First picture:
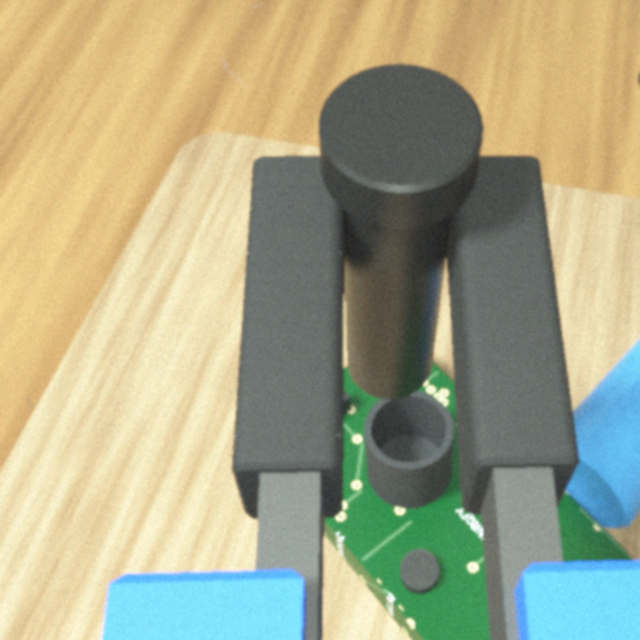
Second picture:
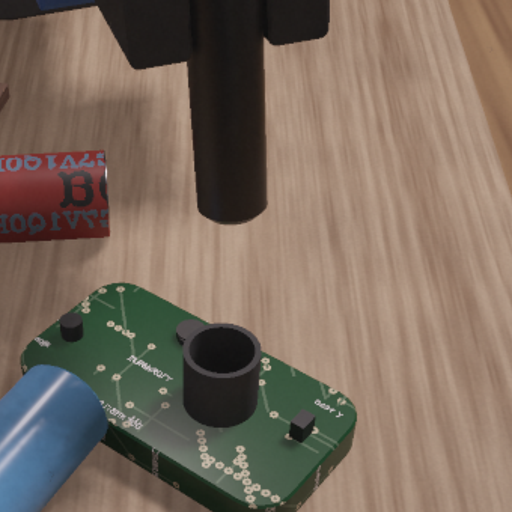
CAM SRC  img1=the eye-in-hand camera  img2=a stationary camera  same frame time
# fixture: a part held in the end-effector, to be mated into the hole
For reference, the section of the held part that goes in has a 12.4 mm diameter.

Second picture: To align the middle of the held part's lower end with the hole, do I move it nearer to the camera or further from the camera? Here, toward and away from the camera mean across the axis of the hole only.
Nearer
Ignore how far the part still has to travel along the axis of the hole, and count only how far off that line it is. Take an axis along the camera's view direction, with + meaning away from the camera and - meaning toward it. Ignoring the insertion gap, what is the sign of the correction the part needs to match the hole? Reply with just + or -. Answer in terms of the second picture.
-
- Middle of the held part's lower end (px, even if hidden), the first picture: (389, 363)
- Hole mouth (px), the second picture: (222, 349)
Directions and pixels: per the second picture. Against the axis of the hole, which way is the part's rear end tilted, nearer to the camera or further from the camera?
Further
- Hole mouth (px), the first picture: (408, 428)
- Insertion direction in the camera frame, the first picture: [0.00, 0.68, 0.73]
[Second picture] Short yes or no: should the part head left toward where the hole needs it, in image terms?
Yes
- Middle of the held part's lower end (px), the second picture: (232, 211)
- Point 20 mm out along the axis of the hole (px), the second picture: (225, 269)
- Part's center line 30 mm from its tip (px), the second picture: (224, 43)
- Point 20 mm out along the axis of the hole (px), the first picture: (407, 361)
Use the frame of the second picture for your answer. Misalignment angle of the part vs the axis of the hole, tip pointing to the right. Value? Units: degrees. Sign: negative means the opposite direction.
5
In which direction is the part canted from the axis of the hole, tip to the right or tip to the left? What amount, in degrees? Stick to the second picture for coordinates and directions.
Right, 5°
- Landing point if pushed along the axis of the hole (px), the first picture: (393, 459)
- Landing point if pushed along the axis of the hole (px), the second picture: (227, 327)
